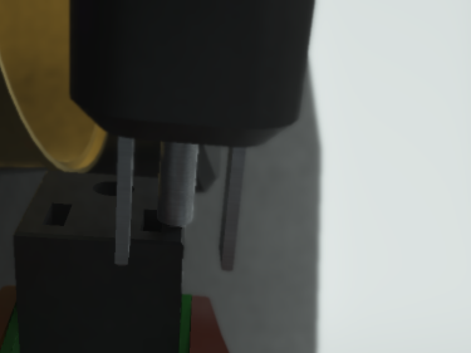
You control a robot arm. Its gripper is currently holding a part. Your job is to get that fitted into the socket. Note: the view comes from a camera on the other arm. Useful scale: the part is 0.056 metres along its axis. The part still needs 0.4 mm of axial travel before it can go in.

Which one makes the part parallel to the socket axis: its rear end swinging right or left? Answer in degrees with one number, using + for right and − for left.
-1
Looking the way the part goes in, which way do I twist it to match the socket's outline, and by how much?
Clockwise, 2°
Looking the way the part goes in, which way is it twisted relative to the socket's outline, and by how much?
Counterclockwise, 2°
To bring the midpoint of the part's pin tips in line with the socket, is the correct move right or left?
Left
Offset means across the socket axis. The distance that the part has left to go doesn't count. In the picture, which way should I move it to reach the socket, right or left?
left
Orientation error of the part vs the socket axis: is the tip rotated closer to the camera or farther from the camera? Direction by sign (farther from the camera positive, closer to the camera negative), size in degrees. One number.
1
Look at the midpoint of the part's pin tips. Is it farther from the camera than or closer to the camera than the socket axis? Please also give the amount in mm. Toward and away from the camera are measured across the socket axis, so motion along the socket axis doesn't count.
Closer, 12.9 mm
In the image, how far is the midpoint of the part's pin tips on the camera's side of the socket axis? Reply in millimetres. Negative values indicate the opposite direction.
12.9
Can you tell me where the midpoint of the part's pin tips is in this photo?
(174, 240)
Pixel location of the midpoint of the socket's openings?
(109, 203)
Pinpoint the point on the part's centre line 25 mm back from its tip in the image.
(187, 43)
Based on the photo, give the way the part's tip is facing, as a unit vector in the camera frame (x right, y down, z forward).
[-0.12, 0.87, 0.48]
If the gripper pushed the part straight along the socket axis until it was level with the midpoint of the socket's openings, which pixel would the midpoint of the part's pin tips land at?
(174, 243)
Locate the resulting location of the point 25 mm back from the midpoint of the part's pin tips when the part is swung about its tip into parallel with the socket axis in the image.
(183, 42)
